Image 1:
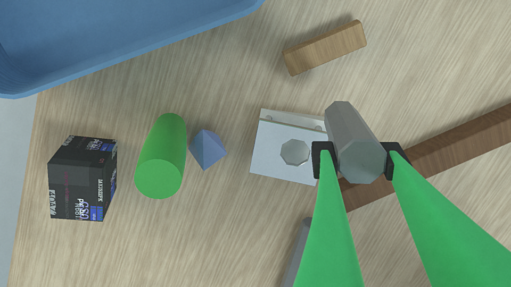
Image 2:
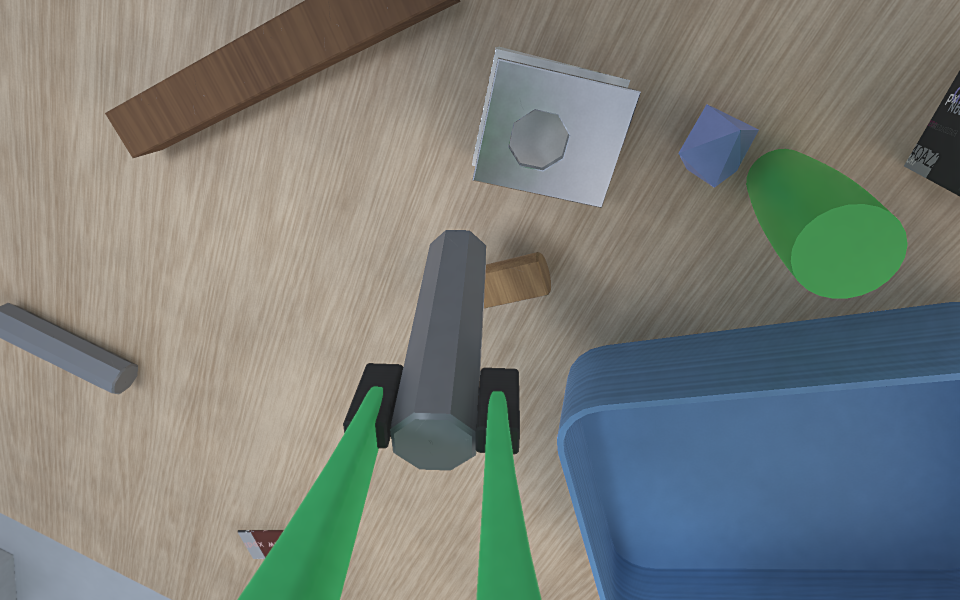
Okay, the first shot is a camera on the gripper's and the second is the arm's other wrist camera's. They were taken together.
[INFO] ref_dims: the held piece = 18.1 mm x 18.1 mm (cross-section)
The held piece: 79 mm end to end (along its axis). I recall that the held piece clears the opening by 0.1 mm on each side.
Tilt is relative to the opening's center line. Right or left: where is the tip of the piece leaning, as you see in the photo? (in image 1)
left
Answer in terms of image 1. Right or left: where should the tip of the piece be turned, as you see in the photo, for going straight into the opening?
right
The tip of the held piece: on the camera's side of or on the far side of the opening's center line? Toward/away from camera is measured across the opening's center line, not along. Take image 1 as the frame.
camera's side
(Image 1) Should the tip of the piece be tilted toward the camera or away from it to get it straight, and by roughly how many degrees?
Toward the camera, 6°
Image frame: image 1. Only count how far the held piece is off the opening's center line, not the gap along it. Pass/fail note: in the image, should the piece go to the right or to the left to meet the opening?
To the left
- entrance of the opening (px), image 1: (294, 153)
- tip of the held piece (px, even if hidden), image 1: (340, 116)
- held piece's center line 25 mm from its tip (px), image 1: (345, 127)
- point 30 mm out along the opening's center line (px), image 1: (293, 174)
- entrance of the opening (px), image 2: (539, 141)
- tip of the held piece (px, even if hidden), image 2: (458, 253)
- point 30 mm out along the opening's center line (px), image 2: (547, 167)
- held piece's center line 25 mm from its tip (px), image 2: (452, 298)
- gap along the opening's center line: 18.5 mm
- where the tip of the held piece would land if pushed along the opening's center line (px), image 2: (461, 231)
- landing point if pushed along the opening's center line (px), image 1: (337, 106)
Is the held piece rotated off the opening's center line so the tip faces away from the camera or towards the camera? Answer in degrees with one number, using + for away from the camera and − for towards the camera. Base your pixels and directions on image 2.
-6
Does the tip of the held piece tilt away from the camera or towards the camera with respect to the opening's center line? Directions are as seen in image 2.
towards
